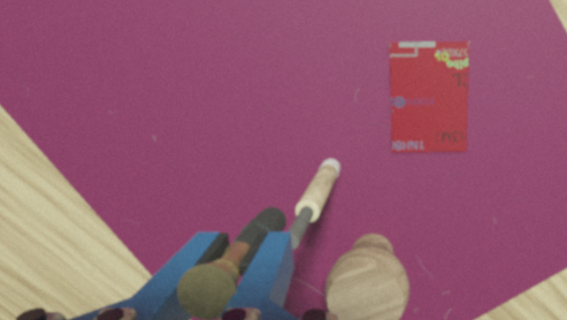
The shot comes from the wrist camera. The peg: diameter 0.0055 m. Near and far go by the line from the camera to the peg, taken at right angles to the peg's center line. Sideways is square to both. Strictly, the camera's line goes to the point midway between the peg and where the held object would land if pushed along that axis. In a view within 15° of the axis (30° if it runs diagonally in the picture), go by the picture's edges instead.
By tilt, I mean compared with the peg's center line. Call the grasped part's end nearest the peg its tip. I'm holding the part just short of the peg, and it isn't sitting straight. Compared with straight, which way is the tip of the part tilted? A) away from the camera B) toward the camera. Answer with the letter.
A
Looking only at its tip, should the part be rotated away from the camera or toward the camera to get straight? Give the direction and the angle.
Toward the camera, 8°
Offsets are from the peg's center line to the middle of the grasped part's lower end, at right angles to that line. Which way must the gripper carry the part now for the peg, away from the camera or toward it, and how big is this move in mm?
Away from the camera, 4.0 mm.
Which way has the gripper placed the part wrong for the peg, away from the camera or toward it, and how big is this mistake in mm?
Toward the camera, 4.0 mm.
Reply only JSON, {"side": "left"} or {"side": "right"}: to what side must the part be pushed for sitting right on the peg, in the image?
{"side": "right"}
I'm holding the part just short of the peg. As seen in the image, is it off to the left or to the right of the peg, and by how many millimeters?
To the left, 9.2 mm
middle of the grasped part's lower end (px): (272, 220)
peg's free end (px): (290, 242)
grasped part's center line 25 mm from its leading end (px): (253, 241)
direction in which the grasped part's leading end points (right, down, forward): [-0.04, -0.14, 0.99]
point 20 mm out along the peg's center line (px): (275, 269)
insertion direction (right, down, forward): [0.01, -0.27, 0.96]
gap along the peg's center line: 0.8 mm
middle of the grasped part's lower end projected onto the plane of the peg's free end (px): (272, 219)
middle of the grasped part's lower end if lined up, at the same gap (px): (290, 243)
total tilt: 8 deg
